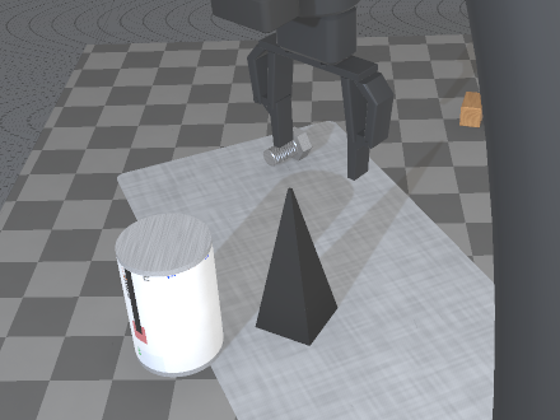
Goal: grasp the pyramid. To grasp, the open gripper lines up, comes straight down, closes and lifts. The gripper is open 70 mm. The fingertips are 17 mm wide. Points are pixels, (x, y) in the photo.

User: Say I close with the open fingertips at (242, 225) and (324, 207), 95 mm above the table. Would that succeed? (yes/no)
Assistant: no
